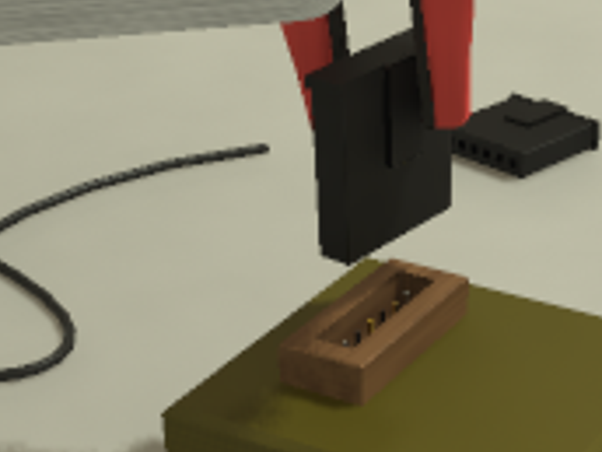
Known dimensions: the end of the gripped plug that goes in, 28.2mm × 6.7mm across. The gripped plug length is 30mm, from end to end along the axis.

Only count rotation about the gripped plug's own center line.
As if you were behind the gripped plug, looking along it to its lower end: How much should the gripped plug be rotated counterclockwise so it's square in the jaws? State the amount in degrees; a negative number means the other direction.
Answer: 29

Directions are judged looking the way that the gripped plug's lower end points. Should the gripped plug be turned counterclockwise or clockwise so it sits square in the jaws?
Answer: counterclockwise

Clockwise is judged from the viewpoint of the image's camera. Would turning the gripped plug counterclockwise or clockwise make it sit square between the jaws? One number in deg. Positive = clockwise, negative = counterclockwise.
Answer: -29

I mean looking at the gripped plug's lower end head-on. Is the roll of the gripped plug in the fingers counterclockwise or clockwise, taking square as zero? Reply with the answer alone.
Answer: counterclockwise
